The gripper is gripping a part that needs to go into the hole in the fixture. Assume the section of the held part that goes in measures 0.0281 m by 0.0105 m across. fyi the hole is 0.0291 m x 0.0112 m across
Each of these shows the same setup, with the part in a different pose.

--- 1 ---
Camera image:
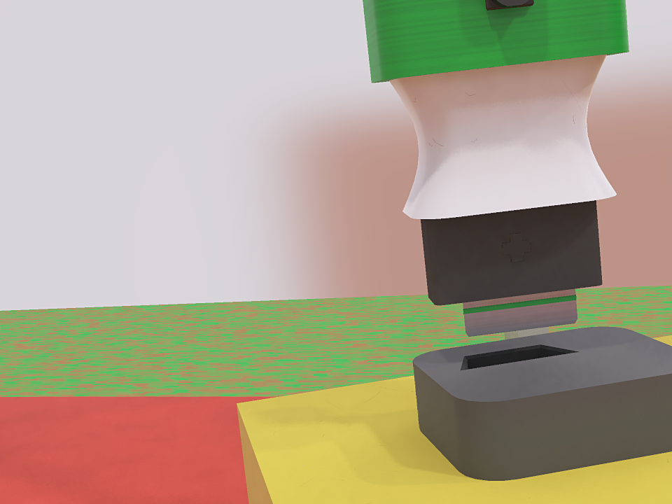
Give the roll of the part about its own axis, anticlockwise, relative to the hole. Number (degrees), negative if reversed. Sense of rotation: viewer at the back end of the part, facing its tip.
-8
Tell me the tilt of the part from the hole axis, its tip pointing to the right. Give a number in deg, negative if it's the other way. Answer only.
0
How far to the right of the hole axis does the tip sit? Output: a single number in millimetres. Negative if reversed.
2.0
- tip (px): [517, 325]

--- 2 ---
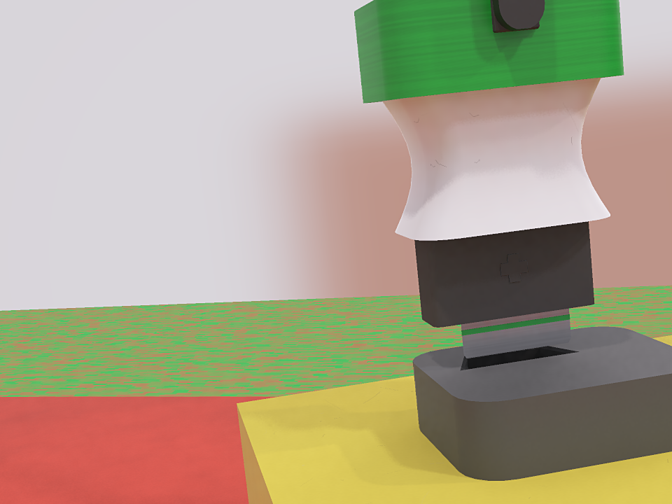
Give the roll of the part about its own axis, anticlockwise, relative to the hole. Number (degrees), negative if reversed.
0
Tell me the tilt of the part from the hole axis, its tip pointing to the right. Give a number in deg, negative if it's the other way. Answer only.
0
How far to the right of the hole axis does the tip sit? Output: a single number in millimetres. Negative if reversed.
0.0
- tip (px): [510, 346]

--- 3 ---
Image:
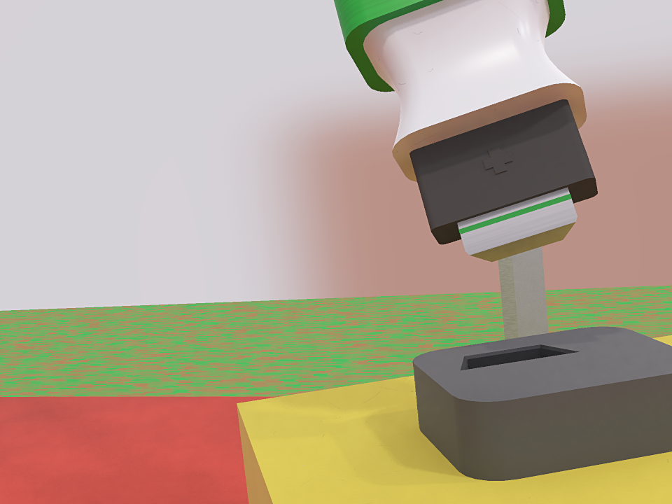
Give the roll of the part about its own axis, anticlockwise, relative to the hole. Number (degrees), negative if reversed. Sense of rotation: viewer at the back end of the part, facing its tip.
-24
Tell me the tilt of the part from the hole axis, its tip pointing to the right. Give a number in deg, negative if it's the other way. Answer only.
12
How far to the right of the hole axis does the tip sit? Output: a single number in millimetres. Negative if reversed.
5.5
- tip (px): [524, 245]

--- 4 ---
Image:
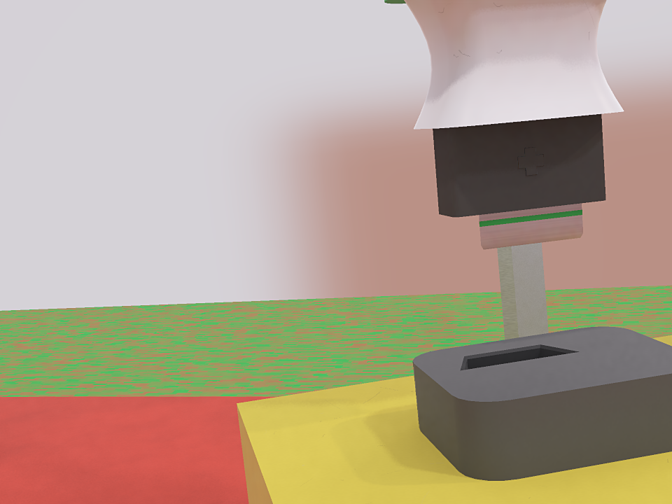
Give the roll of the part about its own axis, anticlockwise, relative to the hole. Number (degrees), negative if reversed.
3
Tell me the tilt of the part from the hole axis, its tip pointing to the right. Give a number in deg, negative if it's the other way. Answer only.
-1
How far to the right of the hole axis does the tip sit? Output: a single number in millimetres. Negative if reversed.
5.6
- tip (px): [524, 241]

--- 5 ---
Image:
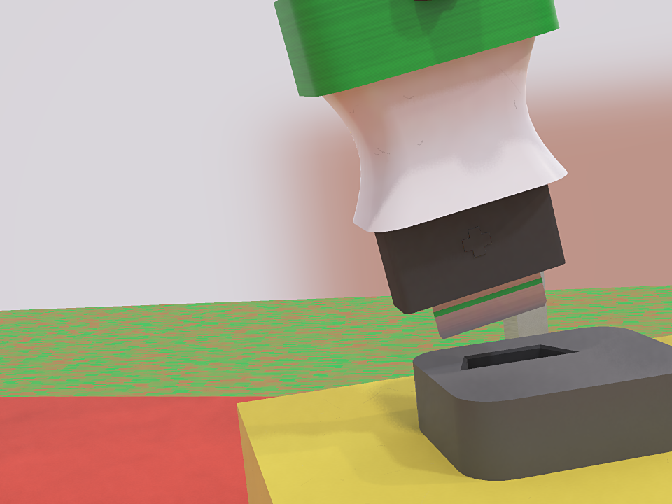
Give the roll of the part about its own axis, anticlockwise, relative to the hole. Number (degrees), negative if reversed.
0
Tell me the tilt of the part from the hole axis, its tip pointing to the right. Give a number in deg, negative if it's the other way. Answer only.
8
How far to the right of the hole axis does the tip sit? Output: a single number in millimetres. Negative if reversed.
-5.1
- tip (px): [487, 317]

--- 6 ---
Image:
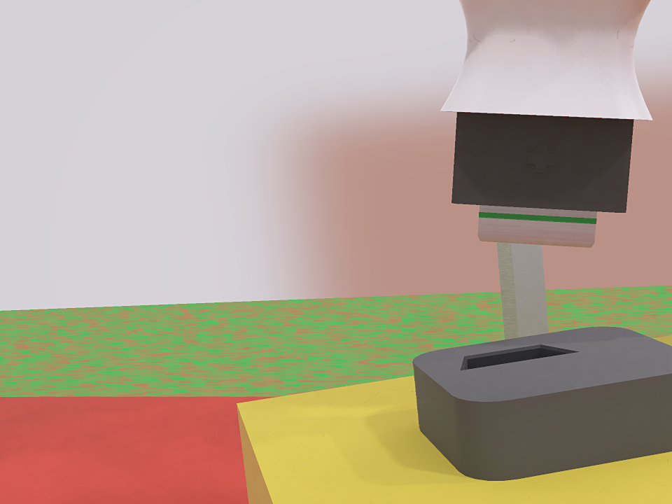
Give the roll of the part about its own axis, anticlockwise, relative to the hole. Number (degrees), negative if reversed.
-20
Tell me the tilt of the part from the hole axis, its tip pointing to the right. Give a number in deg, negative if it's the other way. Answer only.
-8
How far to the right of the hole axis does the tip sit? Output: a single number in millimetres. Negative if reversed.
7.9
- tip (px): [534, 242]
